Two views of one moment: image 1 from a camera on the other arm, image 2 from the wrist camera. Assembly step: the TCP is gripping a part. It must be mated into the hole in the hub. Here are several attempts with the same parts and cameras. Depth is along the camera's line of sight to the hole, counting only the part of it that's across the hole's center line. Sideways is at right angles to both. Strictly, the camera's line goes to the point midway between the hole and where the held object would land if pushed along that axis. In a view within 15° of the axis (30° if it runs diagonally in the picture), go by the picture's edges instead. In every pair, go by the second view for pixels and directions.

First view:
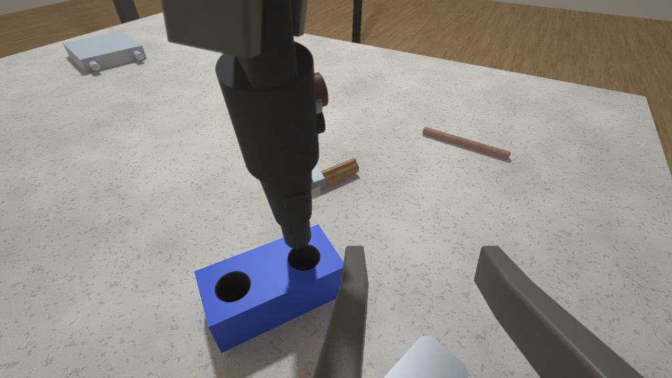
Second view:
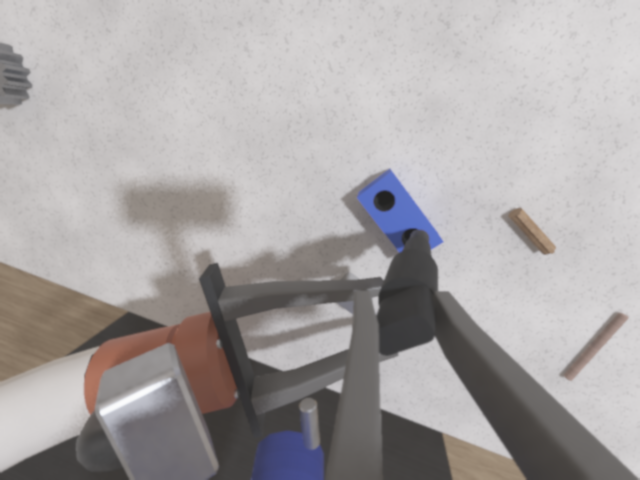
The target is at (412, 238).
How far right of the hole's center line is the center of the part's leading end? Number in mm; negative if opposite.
4
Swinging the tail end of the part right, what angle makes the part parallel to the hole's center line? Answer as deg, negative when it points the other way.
10
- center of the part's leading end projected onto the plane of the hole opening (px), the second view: (417, 233)
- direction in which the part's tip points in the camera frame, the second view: [0.35, -0.32, 0.88]

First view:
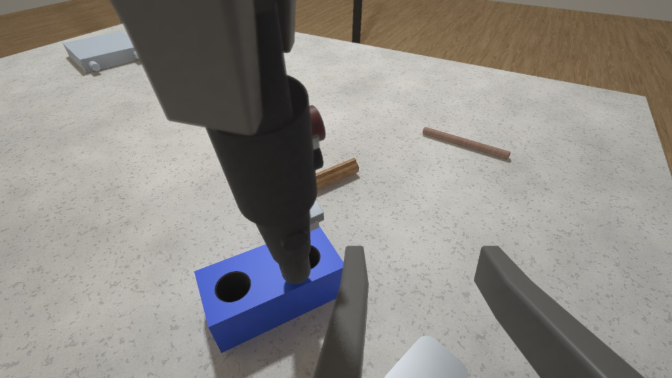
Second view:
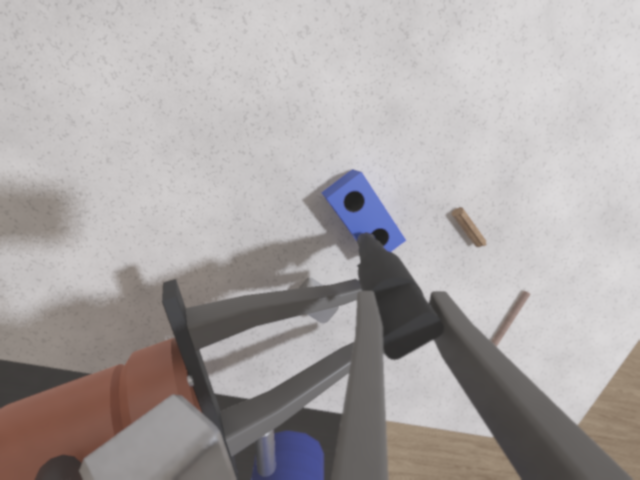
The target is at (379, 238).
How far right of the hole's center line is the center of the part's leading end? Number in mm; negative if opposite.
-11
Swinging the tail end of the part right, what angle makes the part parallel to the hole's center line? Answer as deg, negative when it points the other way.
9
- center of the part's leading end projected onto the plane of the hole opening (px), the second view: (363, 238)
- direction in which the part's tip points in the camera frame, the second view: [0.00, -0.31, 0.95]

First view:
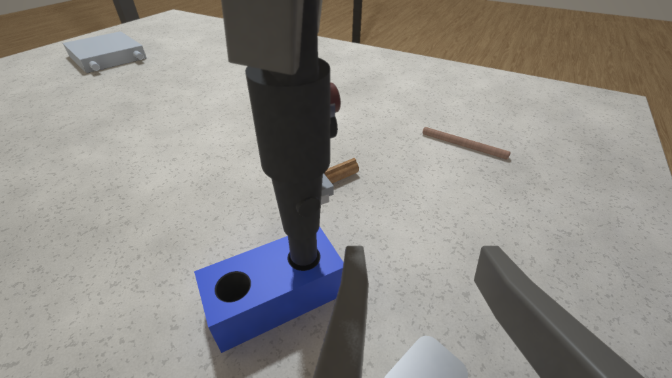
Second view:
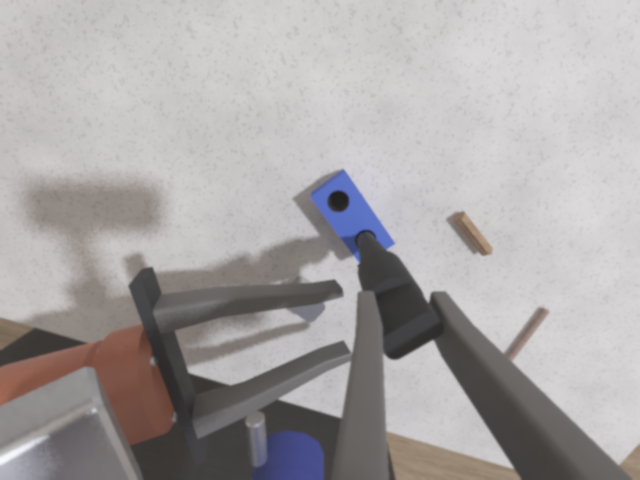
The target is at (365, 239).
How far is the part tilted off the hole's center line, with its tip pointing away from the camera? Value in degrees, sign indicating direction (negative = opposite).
0
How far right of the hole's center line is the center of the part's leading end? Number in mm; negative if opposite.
0
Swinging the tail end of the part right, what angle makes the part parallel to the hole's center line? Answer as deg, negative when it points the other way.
0
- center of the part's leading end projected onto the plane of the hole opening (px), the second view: (365, 239)
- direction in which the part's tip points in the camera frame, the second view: [0.00, -0.31, 0.95]

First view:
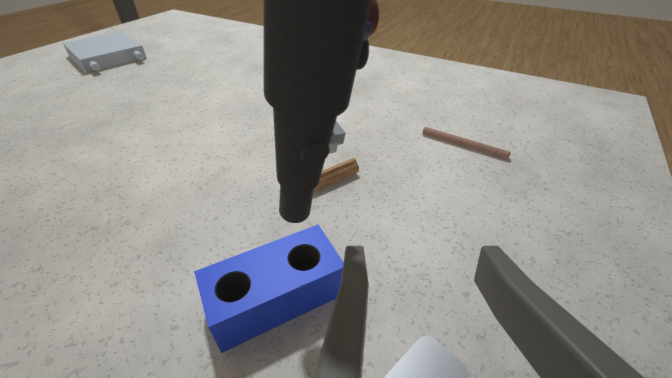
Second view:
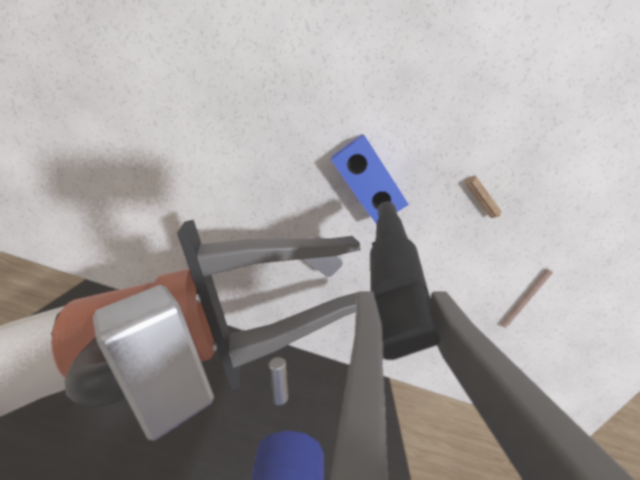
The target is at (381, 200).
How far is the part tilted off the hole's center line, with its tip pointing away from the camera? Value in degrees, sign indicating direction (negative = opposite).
-5
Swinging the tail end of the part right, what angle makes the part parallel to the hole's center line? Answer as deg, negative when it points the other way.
9
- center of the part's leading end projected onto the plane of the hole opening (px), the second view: (380, 198)
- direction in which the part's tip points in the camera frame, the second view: [0.12, -0.52, 0.84]

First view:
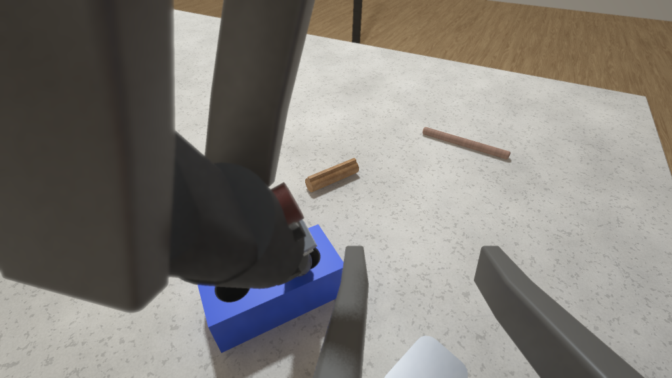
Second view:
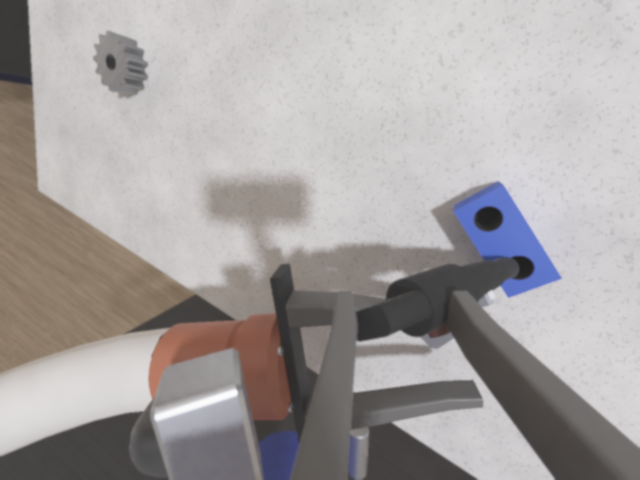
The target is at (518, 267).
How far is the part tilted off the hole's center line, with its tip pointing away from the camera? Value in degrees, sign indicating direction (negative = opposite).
18
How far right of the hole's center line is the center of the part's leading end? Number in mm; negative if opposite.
-5
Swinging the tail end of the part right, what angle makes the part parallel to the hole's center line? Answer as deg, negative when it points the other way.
26
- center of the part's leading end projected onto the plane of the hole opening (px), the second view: (506, 264)
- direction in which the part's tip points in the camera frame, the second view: [0.82, -0.14, 0.56]

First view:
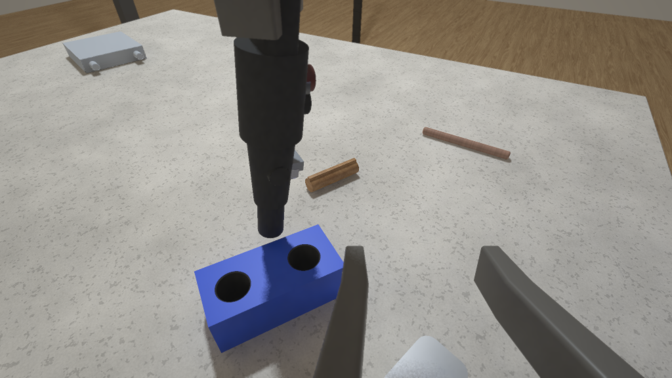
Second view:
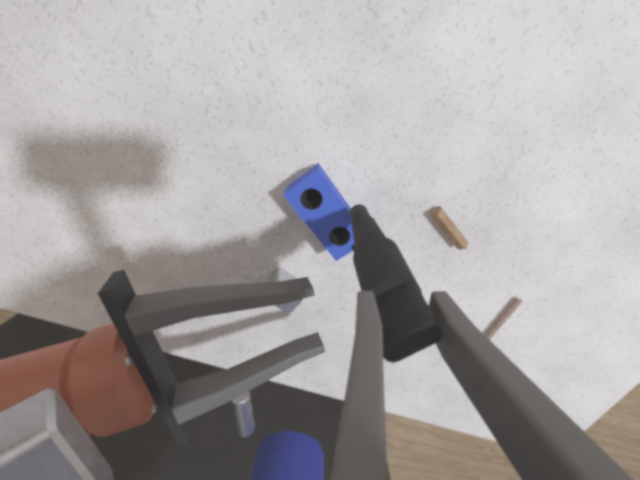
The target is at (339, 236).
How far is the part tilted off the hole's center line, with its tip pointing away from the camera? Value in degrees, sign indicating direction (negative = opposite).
-7
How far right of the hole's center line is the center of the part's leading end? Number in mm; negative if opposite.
15
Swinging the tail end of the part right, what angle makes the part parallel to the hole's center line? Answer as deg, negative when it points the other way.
-2
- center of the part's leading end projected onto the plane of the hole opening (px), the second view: (357, 210)
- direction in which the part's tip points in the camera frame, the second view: [-0.06, -0.50, 0.86]
